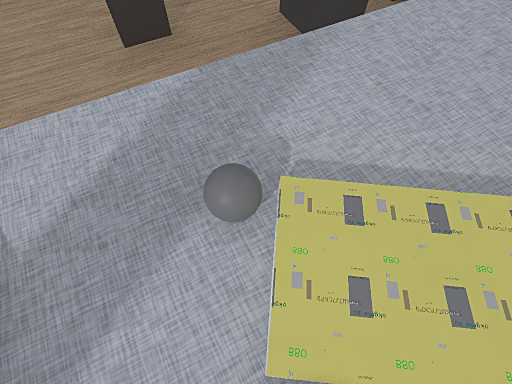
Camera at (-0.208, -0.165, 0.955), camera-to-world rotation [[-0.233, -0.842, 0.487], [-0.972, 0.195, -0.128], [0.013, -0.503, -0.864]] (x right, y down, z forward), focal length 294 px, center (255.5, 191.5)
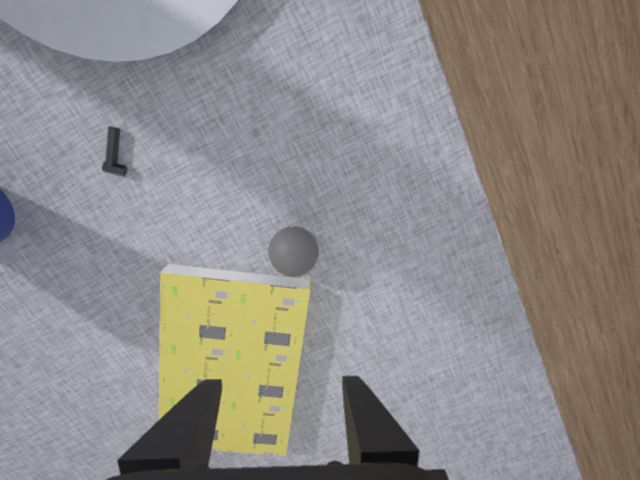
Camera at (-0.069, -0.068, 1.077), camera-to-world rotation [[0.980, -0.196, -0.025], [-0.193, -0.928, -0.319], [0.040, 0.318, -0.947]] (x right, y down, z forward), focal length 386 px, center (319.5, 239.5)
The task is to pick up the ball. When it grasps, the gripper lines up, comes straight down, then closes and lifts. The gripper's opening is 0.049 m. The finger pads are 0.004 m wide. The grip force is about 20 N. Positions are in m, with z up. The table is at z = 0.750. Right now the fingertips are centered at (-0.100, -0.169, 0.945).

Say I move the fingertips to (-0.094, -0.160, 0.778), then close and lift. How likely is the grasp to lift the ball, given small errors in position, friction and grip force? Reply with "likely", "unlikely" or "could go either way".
unlikely

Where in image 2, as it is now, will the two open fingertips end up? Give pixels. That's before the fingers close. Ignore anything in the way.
(267, 234) and (327, 233)

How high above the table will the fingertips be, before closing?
0.028 m

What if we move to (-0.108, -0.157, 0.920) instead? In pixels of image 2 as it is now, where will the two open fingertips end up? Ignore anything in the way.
(208, 327) and (314, 325)

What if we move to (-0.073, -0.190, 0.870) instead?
(298, 320) and (378, 318)

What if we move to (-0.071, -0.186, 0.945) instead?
(298, 401) and (414, 398)

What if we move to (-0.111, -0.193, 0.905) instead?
(228, 372) and (321, 370)
